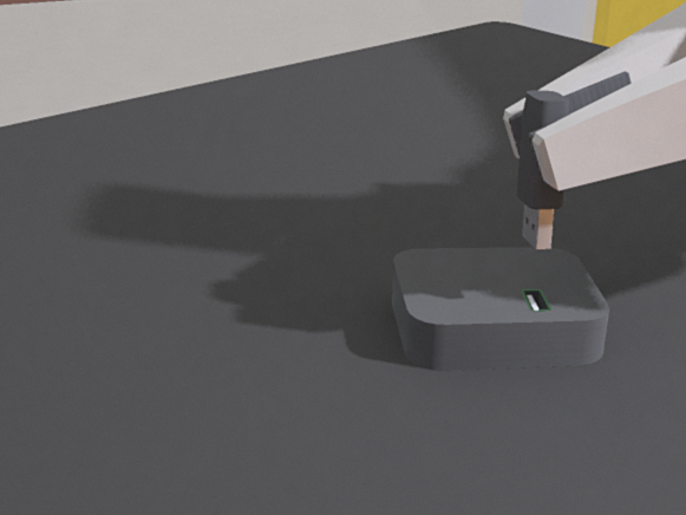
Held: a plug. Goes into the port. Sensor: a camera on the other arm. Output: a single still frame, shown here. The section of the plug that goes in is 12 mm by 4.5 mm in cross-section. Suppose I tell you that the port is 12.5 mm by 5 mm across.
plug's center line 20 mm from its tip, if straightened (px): (543, 175)
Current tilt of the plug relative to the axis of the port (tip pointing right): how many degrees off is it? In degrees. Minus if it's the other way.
1
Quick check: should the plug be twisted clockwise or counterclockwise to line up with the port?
clockwise
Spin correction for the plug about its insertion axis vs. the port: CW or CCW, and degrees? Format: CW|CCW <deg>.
CW 6
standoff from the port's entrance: 1.93 cm
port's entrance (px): (536, 300)
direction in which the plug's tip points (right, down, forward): [-0.07, 0.90, 0.43]
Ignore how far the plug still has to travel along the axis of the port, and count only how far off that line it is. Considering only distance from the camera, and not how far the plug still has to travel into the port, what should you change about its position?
Move it farther from the camera
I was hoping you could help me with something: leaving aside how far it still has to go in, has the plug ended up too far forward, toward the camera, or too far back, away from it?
forward
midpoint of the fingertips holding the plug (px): (525, 150)
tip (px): (536, 242)
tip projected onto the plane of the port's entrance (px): (529, 303)
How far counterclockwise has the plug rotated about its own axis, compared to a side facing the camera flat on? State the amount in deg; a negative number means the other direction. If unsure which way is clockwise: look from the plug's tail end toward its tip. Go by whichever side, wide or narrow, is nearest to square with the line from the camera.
21
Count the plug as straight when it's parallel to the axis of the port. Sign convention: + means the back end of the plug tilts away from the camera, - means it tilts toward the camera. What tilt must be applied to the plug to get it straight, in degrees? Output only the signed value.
-4
